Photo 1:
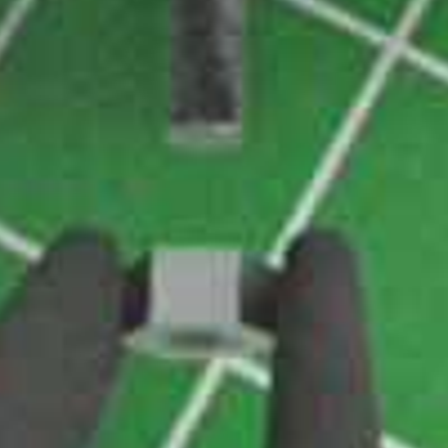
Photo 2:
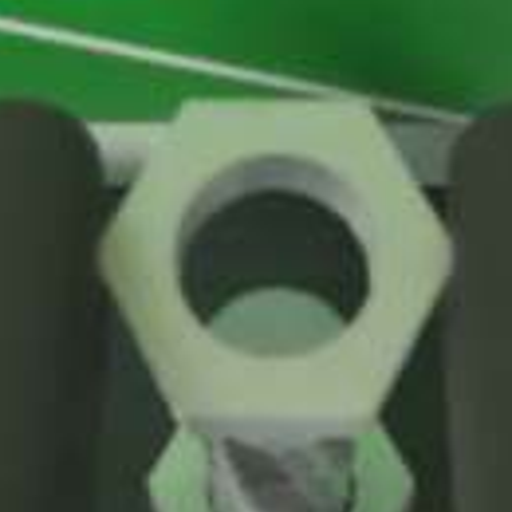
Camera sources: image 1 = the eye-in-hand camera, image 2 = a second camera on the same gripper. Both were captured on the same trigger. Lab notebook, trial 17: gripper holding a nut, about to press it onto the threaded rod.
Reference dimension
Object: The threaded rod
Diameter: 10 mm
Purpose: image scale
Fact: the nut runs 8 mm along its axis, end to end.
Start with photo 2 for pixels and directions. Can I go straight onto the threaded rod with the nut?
Not yet. Swing the nut's rear end 8° away from the camera, pivoting on its leading end. Then guide it straight on.
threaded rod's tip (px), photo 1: (204, 139)
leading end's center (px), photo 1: (202, 269)
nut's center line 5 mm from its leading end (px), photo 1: (201, 311)
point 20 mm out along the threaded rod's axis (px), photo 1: (201, 308)
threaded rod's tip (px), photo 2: (277, 365)
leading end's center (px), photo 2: (275, 284)
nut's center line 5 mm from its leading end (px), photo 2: (275, 267)
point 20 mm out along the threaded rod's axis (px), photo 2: (275, 258)
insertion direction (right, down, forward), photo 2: [0.01, 0.50, 0.86]
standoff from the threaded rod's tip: 1.54 cm
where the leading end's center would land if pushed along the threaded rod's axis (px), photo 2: (277, 365)
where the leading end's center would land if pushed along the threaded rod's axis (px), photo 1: (204, 139)
